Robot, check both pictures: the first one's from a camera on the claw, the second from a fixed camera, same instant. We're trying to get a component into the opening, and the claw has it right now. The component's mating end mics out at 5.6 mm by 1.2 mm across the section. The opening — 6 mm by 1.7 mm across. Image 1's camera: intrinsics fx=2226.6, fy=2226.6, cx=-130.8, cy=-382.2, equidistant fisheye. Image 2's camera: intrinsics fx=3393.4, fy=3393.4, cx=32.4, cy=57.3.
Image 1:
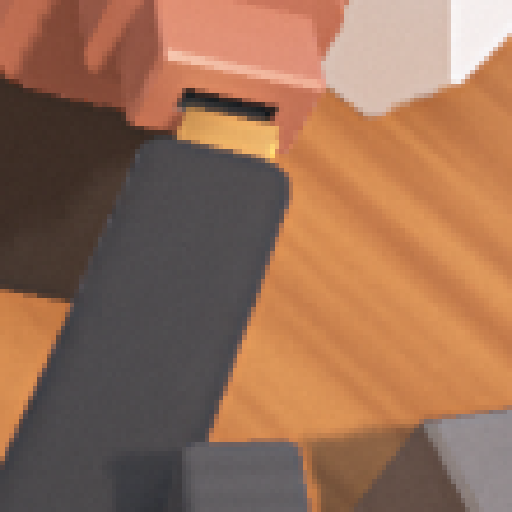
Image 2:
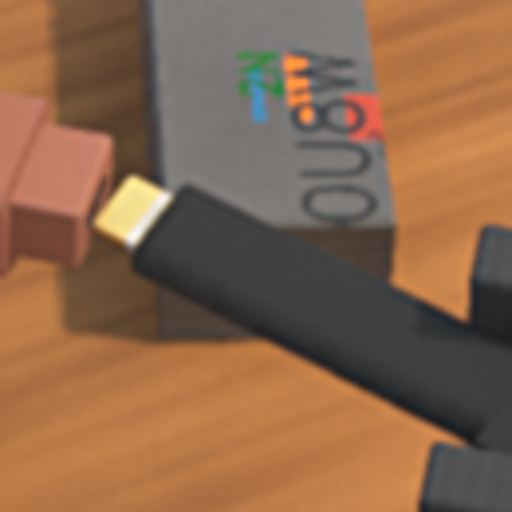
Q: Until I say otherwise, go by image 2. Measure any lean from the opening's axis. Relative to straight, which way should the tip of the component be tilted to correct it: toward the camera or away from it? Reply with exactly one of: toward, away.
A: toward
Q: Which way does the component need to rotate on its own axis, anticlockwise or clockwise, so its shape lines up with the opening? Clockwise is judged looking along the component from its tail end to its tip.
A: Clockwise
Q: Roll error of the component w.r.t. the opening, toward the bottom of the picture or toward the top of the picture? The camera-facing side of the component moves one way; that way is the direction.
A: Down
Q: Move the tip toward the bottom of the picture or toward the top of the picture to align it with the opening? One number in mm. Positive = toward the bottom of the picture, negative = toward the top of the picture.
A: 0
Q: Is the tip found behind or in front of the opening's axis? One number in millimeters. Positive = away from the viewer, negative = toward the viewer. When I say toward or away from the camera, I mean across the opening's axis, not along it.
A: 0
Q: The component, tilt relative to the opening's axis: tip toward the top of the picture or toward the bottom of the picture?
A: Up
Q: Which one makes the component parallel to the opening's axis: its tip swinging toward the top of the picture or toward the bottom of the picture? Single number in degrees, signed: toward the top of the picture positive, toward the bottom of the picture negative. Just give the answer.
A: -15
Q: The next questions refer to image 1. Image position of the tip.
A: [233, 124]
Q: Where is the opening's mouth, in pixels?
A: [227, 107]
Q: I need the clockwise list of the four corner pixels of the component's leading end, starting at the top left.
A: [188, 106], [280, 126], [277, 142], [186, 122]
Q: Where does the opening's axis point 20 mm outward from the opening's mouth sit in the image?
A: [271, 369]
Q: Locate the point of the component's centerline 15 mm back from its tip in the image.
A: [170, 289]
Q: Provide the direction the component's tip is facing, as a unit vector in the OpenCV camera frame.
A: [0.35, -0.41, 0.84]
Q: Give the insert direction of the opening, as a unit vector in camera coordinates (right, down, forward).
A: [0.00, -0.53, 0.85]
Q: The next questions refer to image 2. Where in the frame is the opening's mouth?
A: [96, 202]
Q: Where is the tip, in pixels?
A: [113, 203]
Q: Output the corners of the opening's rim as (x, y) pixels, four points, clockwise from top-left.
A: [105, 172], [105, 187], [87, 232], [87, 217]
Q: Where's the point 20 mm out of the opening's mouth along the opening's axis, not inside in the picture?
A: [327, 245]
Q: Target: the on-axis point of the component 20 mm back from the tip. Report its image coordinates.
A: [310, 303]
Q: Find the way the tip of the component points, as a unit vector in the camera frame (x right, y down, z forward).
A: [-0.80, -0.39, 0.46]
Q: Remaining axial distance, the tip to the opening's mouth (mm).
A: 1 mm
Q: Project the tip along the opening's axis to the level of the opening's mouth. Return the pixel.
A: [96, 200]
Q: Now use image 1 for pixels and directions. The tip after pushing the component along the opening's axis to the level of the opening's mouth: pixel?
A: [230, 107]
